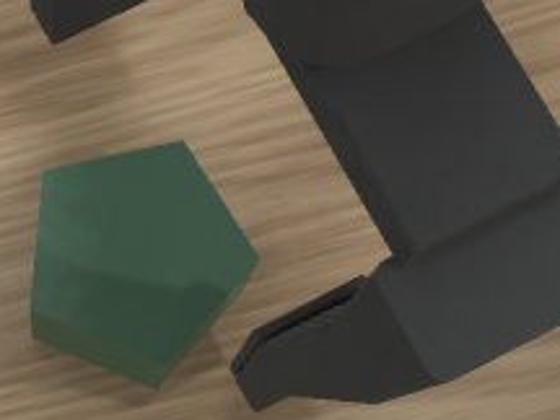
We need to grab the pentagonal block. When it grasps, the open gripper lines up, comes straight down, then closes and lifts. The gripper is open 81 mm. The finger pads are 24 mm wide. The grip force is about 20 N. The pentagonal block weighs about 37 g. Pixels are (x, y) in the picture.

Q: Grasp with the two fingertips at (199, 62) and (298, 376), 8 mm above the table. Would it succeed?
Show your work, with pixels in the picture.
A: Way in: clear.
The fingers overlap it by 15 mm from their tips.
They meet a corner or a slope.
That's too steep for friction to hold.
Answer: No.
